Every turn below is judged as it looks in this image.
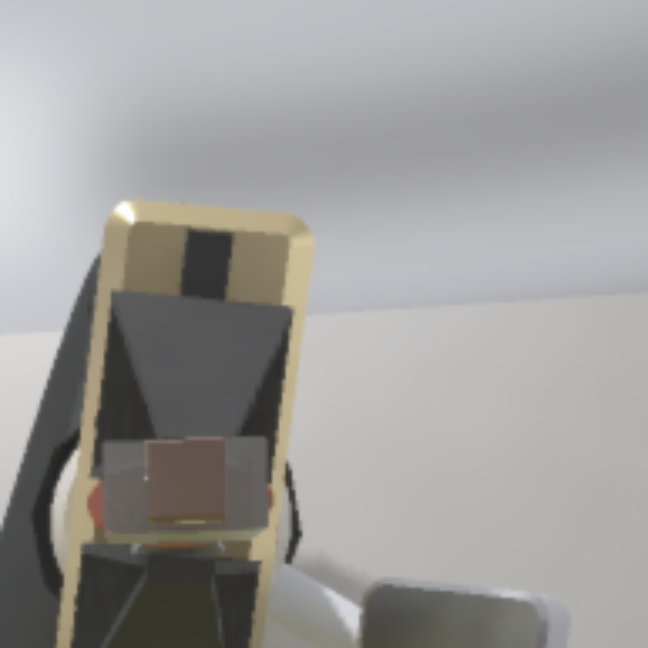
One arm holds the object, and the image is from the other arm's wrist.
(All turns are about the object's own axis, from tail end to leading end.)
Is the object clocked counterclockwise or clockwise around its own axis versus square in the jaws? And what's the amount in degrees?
Counterclockwise, 8 degrees
